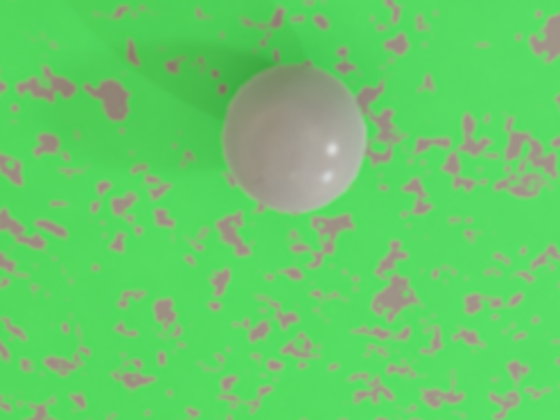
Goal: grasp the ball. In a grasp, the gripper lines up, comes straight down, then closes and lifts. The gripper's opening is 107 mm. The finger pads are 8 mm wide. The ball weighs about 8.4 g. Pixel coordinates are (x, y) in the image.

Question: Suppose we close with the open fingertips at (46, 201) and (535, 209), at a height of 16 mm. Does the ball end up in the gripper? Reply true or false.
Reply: false
